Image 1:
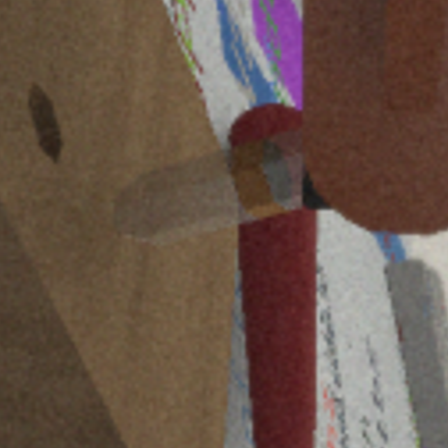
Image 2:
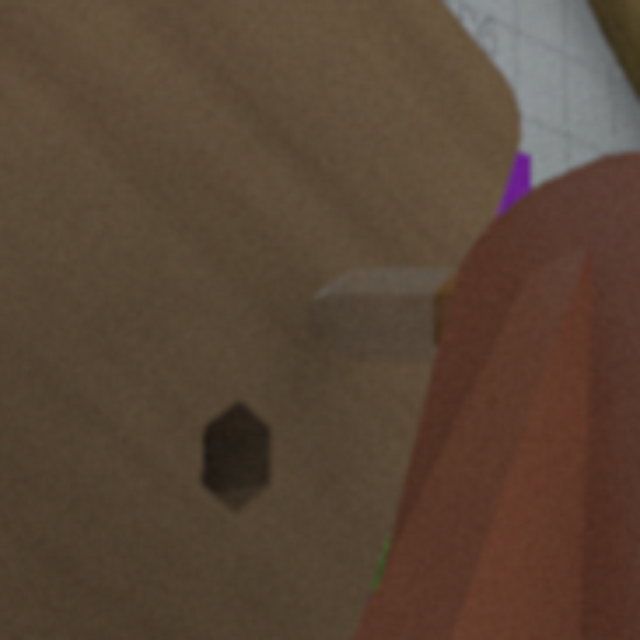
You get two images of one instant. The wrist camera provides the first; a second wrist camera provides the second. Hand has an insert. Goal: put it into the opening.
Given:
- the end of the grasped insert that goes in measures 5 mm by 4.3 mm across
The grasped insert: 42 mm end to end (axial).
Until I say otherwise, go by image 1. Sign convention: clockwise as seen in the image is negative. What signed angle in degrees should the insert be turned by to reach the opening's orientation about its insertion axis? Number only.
-9
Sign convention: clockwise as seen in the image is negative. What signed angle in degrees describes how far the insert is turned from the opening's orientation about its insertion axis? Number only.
9
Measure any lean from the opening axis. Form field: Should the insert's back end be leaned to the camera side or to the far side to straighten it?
The back end should be leaned 9° to the far side.
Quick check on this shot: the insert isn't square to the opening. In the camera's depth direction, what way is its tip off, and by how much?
Away from the camera, 9°
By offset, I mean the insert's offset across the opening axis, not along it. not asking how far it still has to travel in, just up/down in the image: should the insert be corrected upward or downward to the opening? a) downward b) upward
b
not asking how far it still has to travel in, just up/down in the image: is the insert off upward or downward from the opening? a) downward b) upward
a
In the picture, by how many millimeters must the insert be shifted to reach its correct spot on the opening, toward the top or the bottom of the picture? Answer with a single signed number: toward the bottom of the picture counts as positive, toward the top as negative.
-7 mm
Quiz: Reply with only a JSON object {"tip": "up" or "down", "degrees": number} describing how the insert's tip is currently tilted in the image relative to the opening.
{"tip": "down", "degrees": 2}
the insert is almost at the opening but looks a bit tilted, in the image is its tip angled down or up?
its tip is angled down.
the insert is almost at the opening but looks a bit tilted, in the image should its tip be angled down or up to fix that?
its tip should be angled up.
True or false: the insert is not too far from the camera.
False
